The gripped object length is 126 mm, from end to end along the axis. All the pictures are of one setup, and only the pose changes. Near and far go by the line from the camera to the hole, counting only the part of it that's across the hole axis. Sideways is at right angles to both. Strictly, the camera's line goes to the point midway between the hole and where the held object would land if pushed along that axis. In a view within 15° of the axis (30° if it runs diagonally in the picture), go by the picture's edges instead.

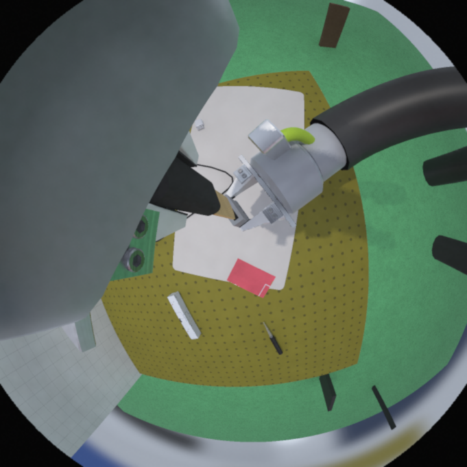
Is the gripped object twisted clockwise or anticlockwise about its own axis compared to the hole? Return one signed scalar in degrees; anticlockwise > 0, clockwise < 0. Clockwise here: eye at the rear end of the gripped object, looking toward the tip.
-14.1

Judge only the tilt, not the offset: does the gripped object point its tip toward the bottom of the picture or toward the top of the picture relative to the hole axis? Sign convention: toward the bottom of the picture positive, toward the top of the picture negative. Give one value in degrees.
-1.4

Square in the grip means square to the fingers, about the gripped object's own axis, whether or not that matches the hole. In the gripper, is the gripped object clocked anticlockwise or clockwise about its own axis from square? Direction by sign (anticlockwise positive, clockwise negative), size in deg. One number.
28.9
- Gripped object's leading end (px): (231,209)

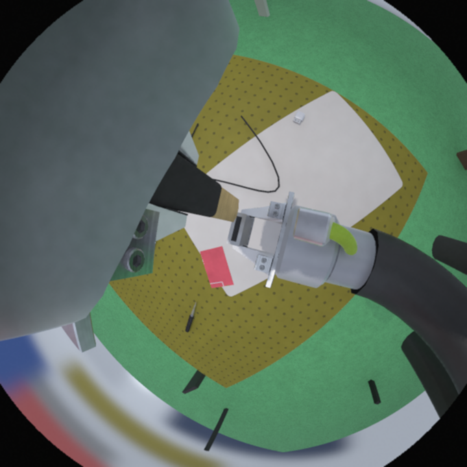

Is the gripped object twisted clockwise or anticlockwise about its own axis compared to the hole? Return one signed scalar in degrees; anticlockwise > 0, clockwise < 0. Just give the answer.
0.5

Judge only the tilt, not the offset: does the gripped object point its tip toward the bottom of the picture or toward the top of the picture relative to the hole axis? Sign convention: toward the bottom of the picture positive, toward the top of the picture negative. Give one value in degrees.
-1.5

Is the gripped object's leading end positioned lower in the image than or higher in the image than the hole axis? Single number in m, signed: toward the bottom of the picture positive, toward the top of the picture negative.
-0.0169

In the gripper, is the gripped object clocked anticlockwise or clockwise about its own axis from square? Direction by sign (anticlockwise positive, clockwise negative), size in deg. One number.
-5.6
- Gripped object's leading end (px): (237,211)
